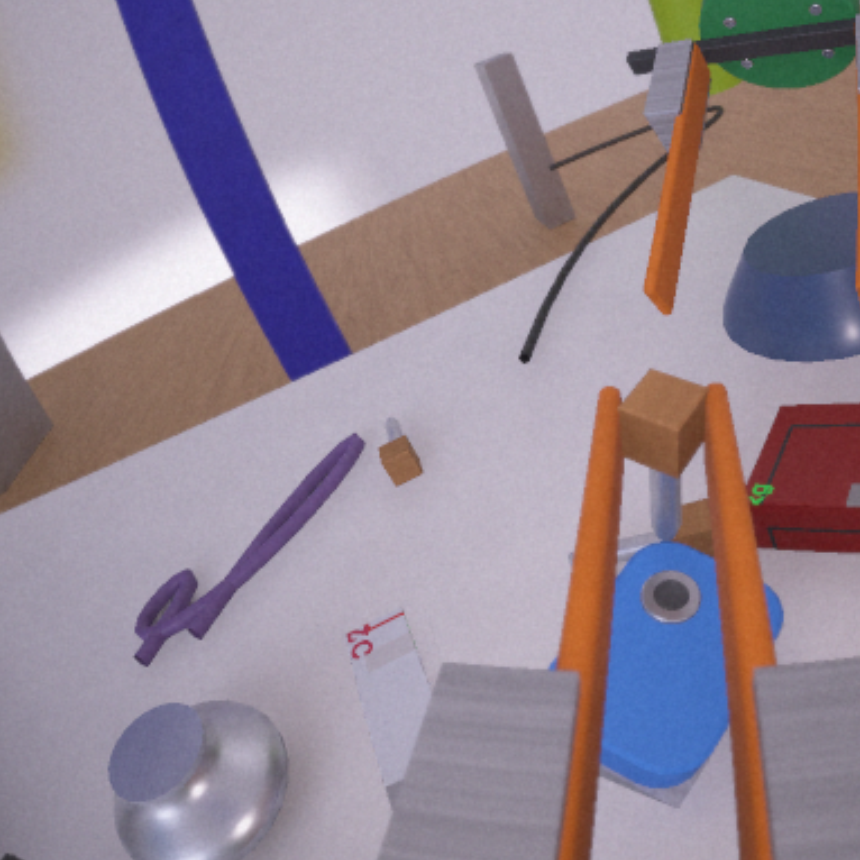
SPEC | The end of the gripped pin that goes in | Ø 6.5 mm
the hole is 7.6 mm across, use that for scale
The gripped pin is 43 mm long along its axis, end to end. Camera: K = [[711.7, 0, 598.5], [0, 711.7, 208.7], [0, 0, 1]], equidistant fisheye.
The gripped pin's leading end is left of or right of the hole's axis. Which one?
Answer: left
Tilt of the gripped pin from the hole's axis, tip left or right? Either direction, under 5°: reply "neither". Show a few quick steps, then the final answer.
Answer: Tip at (666, 533)
30 mm back along its center line: (664, 444)
If it were straight, that would be at (683, 452)
The difference has a component of 20.8 px left
At about 5.28 px/mm, that's 20.8 / 5.28 = 3.9 mm
Its back end leans asin(3.9 / 30) = 7° that way, so its tip points right
Answer: right
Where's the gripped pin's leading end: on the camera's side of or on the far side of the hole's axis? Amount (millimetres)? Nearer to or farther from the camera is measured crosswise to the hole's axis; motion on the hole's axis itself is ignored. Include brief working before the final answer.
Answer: Tip at (666, 533), hole at (671, 594)
Gap along the axis ≈ 0.9 mm
Pushed straight in, it lands at (665, 535)
Its miss has a component of 56.9 px away from the camera
Scale that way ≈ 3.96 px/mm
Offset = 56.9 / 3.96 = 14.4 mm
Answer: 14.4 mm to the far side
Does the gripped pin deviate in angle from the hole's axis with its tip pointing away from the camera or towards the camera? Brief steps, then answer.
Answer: Tip at (666, 533)
30 mm back along its center line: (664, 444)
If it were straight, that would be at (683, 452)
The difference has a component of 4.7 px away from the camera
At about 4.09 px/mm, that's 4.7 / 4.09 = 1.1 mm
Its back end leans asin(1.1 / 30) = 2° that way, so its tip points towards the camera
Answer: towards
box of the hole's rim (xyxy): [653, 579, 689, 610]
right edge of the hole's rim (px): (689, 598)
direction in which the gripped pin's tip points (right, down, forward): [0.07, 0.87, 0.48]
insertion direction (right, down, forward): [-0.04, 0.84, 0.54]
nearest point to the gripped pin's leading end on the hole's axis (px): (671, 593)
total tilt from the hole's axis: 8°
